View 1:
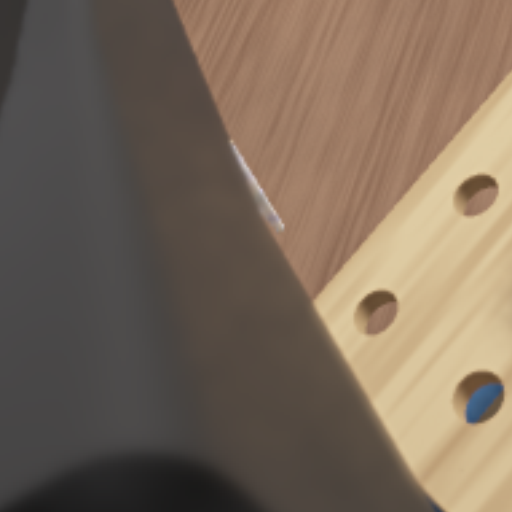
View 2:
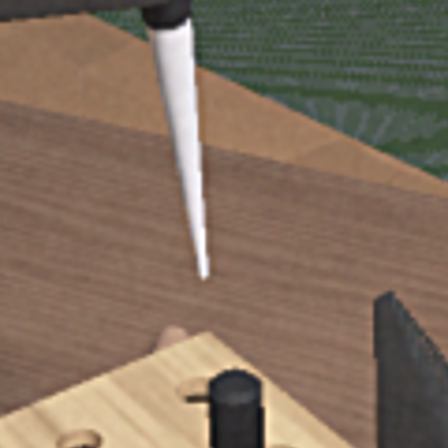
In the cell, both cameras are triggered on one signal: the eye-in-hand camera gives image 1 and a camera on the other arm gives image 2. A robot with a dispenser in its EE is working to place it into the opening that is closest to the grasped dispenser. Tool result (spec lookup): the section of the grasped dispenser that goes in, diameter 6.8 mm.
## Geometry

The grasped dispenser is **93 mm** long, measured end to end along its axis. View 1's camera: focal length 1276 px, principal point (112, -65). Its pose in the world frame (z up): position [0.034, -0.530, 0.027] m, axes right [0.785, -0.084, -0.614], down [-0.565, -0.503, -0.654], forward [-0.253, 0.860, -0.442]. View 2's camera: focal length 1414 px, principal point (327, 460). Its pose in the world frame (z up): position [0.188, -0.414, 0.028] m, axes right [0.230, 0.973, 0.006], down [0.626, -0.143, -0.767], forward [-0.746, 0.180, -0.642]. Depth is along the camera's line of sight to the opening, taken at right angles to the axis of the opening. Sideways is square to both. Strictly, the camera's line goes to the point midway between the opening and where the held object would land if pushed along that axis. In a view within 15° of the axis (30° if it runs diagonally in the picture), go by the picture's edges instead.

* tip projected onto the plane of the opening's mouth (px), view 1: (359, 307)
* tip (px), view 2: (203, 275)
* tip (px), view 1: (280, 229)

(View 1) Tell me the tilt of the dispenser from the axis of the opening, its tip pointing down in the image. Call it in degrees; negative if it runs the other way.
6

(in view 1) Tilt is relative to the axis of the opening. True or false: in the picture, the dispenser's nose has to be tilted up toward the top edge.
True
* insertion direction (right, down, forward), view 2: [-0.01, 0.77, 0.64]

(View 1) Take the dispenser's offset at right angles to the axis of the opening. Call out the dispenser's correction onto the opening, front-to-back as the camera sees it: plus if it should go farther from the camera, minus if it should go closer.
-3.3 mm

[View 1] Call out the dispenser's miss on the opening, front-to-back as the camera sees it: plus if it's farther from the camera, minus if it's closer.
+3.3 mm
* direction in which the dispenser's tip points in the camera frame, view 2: [0.04, 0.65, 0.75]
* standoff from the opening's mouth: 23.0 mm
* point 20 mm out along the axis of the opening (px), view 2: (192, 298)
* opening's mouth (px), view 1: (375, 312)
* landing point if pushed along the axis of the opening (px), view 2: (209, 380)
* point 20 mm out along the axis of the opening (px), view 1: (307, 243)
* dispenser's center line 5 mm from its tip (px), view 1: (267, 210)

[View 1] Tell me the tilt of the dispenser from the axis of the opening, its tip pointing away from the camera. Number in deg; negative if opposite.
7

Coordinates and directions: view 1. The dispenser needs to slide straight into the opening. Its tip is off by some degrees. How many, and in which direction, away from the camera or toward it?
7 degrees, away from the camera.
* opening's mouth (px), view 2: (198, 390)

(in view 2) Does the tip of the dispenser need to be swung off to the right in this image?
No.

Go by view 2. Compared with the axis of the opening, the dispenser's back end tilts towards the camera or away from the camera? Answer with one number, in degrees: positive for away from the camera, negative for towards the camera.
-9
